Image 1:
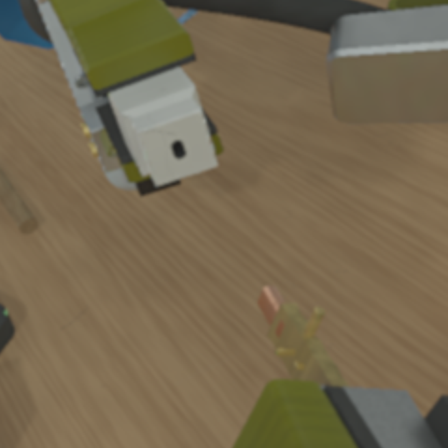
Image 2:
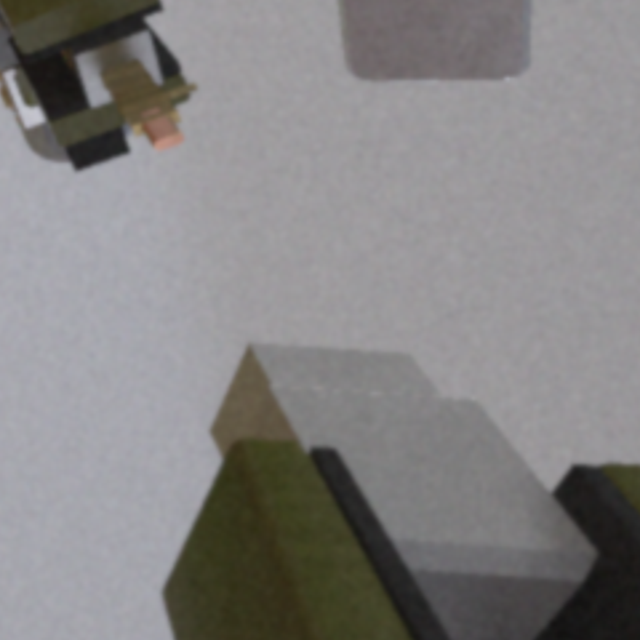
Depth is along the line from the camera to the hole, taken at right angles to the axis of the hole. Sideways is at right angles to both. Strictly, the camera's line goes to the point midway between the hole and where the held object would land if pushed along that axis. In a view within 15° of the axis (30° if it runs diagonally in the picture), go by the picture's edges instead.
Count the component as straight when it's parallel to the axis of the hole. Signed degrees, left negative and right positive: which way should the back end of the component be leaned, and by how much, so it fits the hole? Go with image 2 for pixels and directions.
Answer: +1.5°
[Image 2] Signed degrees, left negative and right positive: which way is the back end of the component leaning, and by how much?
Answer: -1.5°
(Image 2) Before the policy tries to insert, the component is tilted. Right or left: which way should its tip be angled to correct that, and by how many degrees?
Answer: Left, 1.5 degrees
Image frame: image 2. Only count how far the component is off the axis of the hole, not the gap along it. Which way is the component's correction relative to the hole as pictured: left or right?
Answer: Left
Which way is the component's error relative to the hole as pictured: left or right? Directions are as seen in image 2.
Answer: Right
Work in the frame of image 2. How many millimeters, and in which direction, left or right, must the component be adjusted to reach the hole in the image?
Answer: 1.8 mm, left
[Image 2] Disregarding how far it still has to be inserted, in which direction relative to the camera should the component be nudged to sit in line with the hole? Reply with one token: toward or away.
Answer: toward
